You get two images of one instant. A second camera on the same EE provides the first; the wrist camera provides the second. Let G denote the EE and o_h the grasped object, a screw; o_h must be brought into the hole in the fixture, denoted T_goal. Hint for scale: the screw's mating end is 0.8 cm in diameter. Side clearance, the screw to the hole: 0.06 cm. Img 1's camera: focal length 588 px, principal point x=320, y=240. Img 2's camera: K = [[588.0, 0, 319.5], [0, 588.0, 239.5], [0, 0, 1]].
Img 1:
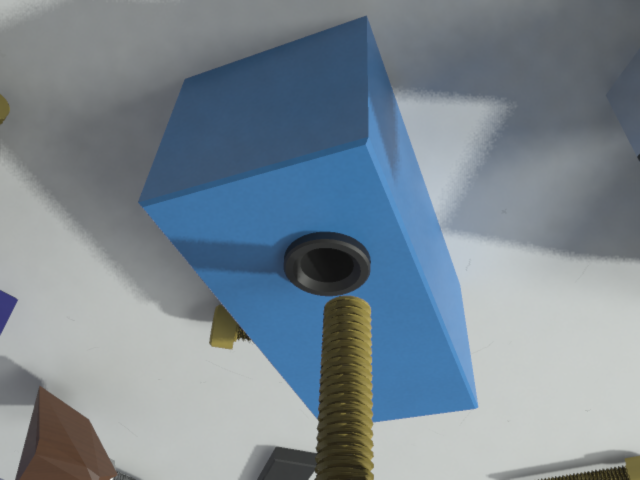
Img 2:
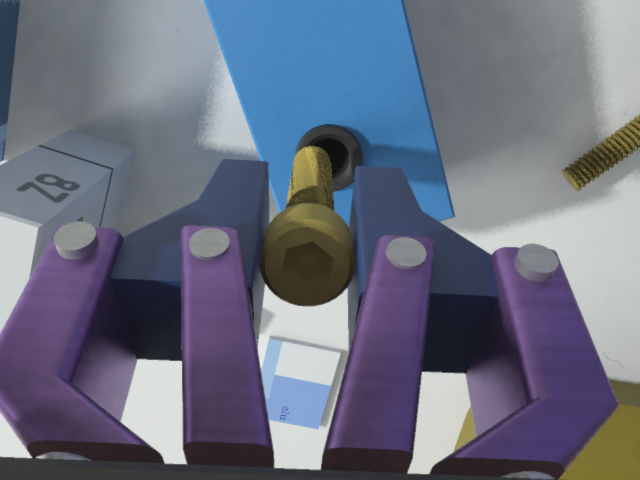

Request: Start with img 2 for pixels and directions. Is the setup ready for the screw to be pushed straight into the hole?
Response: No. Shift the screw 4 mm right and 1 mm down in the image. Then push it straight in.

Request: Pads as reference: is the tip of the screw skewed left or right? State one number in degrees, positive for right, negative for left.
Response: 0
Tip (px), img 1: x=347, y=309
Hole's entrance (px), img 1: x=326, y=270
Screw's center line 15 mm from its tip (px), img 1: x=345, y=392
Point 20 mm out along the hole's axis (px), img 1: x=321, y=373
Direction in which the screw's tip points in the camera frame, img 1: [0.05, -0.73, 0.68]
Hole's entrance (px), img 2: x=328, y=160
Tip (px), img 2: x=312, y=164
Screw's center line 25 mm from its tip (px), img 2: x=310, y=201
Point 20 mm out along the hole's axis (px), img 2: x=330, y=186
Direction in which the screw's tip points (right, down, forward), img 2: [0.00, -0.37, 0.93]
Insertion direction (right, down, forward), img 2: [0.00, -0.37, 0.93]
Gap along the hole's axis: 7 mm
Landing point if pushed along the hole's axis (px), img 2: x=312, y=155
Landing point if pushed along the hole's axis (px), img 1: x=347, y=274
